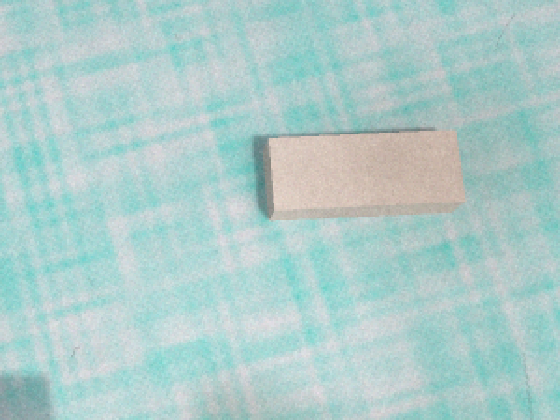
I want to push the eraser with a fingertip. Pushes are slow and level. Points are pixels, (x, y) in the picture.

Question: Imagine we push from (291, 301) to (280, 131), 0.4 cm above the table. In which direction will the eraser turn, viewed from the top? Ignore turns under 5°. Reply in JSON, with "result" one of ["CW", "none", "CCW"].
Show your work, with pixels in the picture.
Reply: In the picture, it goes mostly up.
The center of mass is at (361, 175).
The push's line passes left of the center of mass.
Pushing up, left of the center of mass, turns it clockwise.
Answer: {"result": "CW"}
